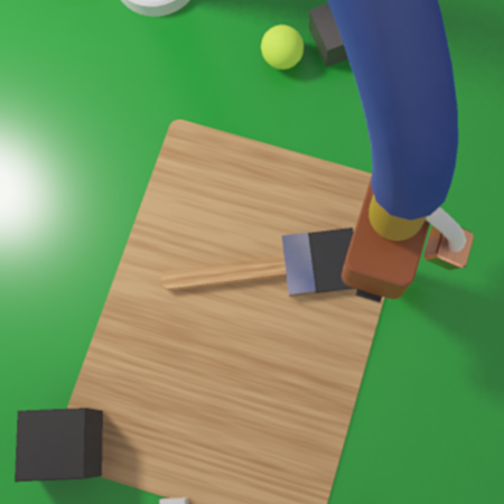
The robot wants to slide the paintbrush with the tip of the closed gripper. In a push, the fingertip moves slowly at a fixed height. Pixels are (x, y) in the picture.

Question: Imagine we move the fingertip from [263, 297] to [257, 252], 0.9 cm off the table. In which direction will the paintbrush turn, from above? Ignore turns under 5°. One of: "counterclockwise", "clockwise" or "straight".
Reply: clockwise

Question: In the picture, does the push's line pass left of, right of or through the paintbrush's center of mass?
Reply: Left of it

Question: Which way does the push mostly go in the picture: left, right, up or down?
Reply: up
